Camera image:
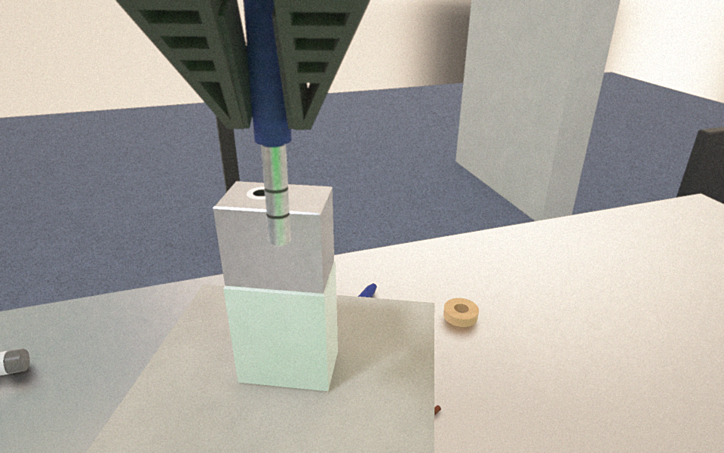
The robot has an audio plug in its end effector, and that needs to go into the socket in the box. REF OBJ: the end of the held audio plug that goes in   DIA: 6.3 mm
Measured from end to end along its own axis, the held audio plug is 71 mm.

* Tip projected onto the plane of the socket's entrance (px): (280, 251)
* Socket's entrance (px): (261, 193)
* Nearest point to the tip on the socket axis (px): (261, 186)
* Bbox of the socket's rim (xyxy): [252, 189, 271, 196]
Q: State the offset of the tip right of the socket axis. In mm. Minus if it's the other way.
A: 4.1
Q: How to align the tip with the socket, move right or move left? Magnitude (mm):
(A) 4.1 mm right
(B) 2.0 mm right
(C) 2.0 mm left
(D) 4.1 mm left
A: D
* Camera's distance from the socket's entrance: 18.3 cm
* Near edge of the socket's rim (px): (262, 196)
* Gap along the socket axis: 2.6 mm
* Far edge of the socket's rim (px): (261, 189)
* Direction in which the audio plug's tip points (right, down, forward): [-0.01, 0.90, 0.43]
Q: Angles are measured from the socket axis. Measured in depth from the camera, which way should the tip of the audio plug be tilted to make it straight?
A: Away from the camera
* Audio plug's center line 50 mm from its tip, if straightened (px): (264, 61)
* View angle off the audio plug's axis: 63°
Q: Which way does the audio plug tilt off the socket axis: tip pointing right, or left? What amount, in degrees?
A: Left, 1°
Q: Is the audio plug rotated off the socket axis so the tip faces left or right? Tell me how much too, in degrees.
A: Left, 1°
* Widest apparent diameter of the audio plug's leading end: 16 px
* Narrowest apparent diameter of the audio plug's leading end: 7 px
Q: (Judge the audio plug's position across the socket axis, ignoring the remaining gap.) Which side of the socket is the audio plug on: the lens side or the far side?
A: the lens side
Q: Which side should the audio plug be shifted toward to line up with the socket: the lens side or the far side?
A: the far side
